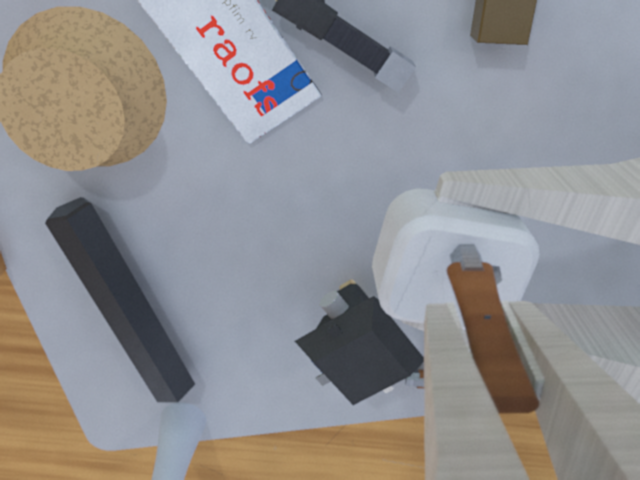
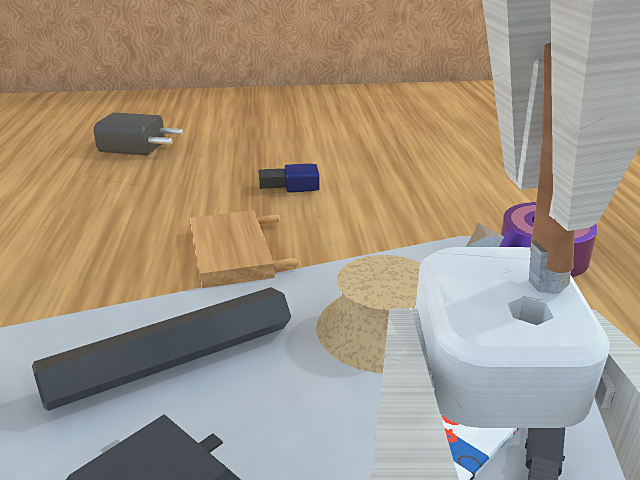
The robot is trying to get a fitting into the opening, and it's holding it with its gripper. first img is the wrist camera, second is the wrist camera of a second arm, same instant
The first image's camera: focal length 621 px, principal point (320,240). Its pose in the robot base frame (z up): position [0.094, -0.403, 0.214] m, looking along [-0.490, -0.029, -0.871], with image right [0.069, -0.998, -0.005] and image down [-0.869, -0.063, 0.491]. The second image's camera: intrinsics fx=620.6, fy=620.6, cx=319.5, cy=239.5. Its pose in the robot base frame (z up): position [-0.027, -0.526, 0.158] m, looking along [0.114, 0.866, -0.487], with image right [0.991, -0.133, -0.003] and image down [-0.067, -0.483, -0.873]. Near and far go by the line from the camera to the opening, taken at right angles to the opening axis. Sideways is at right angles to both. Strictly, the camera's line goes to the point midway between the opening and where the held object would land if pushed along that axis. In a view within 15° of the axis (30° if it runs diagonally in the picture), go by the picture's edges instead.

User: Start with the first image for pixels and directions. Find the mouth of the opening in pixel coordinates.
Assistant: (486,277)
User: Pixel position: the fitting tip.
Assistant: (464,254)
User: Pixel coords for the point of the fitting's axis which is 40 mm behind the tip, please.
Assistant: (507,397)
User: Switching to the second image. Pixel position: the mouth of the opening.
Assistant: (530,310)
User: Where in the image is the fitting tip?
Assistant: (548,283)
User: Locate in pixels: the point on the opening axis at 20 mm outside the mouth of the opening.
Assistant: (553,207)
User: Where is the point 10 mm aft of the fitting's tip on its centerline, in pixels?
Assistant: (553,235)
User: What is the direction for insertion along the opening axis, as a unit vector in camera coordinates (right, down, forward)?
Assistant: [0.00, 0.85, 0.53]
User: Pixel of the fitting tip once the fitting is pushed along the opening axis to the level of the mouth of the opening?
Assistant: (548,286)
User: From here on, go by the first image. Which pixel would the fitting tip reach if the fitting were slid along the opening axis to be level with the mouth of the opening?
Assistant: (464,253)
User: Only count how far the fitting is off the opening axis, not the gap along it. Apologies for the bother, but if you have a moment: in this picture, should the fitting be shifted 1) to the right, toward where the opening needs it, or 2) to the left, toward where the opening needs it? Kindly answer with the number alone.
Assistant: 1
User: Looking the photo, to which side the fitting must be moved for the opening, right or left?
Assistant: Right
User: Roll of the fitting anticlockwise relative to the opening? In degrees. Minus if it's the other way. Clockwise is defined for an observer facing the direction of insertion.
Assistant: 12
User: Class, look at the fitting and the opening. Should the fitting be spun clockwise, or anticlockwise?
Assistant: clockwise
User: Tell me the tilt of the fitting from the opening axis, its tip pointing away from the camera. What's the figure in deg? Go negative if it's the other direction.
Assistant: -4
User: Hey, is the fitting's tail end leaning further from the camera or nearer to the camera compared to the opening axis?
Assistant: further
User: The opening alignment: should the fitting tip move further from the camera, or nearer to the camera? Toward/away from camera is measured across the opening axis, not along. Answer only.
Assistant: further
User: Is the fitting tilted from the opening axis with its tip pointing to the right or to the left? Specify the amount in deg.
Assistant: right, 5 degrees
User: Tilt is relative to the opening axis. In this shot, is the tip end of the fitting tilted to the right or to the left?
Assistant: It's tilted to the right.
